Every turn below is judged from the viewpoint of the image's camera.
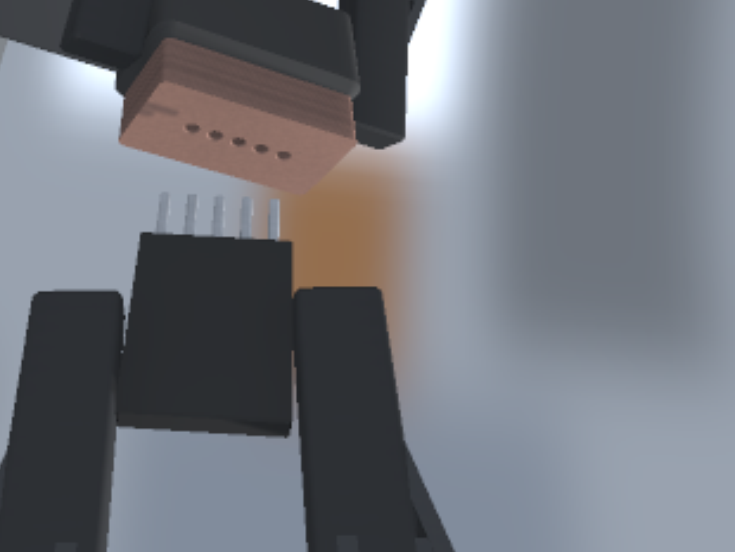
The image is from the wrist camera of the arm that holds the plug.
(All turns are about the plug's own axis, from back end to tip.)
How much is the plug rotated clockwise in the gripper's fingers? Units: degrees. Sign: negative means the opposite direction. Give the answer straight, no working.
0
